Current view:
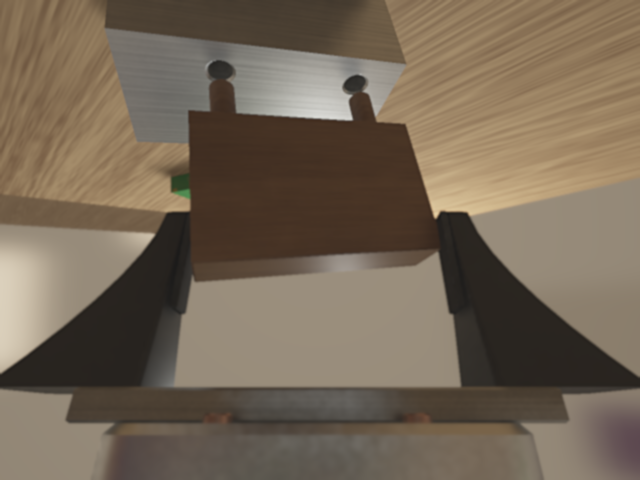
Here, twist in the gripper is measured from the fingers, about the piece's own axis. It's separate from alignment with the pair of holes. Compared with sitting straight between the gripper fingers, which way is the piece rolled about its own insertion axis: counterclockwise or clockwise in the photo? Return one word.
clockwise

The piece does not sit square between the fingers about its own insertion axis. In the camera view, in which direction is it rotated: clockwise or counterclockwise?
Clockwise
